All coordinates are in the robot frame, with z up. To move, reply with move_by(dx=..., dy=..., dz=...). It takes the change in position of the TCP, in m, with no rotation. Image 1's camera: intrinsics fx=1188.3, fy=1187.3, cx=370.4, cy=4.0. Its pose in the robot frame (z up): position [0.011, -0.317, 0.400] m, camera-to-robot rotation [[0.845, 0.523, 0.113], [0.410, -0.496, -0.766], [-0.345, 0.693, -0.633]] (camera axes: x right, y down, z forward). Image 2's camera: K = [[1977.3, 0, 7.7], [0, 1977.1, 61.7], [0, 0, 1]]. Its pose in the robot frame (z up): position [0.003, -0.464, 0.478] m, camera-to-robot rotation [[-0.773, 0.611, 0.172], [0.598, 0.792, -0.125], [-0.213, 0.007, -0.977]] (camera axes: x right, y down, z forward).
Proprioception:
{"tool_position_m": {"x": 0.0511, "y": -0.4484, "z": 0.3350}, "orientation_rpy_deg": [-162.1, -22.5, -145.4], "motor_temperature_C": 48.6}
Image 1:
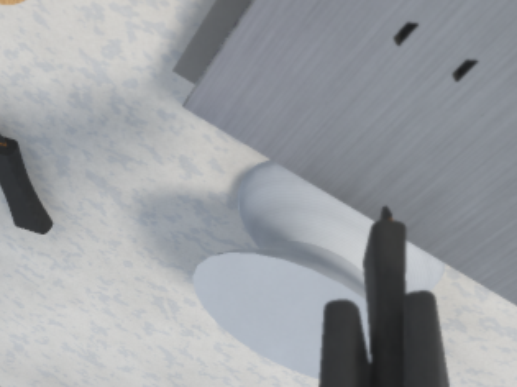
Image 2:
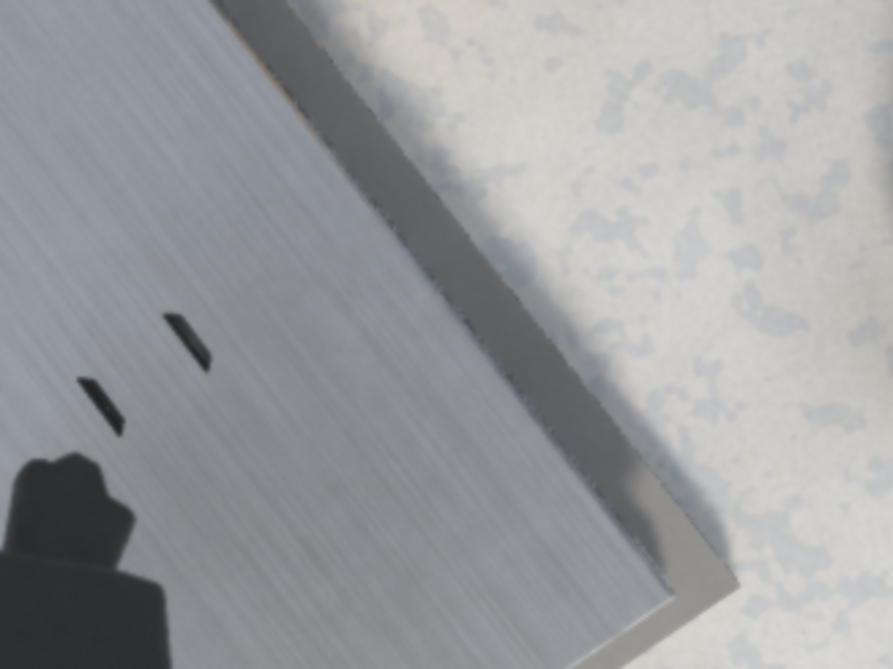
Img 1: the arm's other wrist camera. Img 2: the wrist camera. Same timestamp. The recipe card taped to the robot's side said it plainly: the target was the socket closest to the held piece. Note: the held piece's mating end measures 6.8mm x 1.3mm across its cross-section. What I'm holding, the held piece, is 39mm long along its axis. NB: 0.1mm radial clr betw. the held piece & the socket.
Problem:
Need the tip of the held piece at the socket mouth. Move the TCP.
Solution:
move_by(dx=0.0033, dy=-0.0016, dz=-0.0302)
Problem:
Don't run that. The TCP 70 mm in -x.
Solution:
move_by(dx=-0.0700, dy=0.0000, dz=0.0000)
